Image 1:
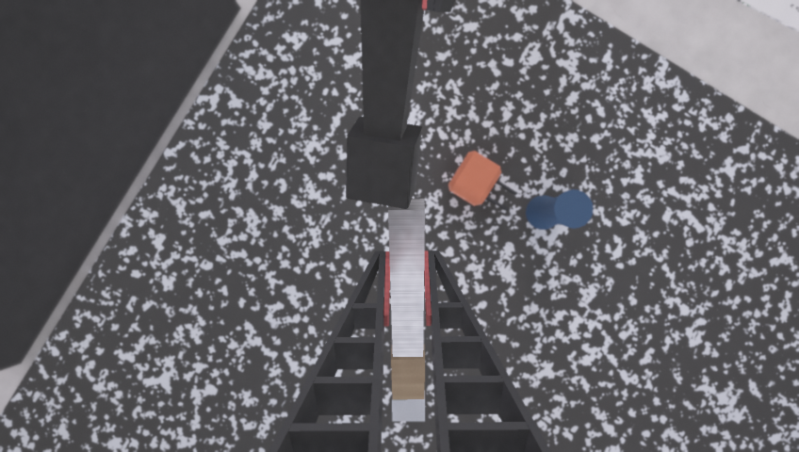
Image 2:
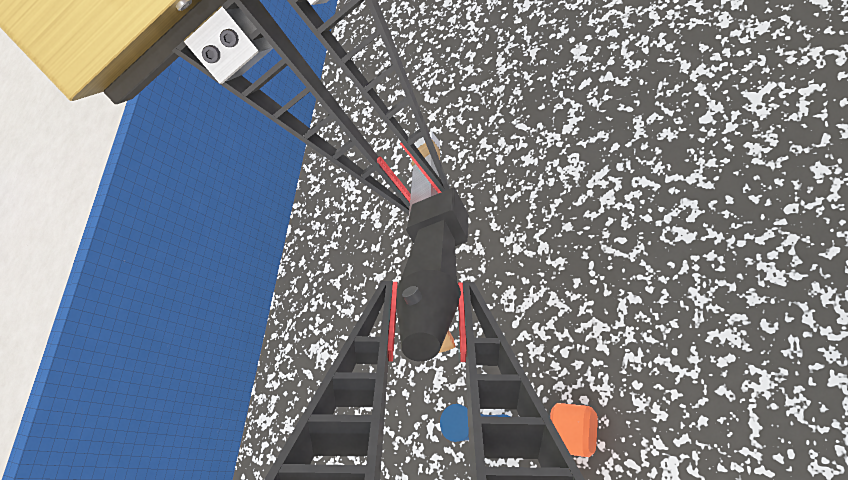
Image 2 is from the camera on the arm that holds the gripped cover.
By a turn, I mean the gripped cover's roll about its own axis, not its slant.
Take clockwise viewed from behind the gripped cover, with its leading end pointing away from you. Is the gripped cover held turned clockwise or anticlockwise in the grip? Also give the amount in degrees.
Anticlockwise, 26 degrees
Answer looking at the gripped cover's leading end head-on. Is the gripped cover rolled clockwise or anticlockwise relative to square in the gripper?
Clockwise
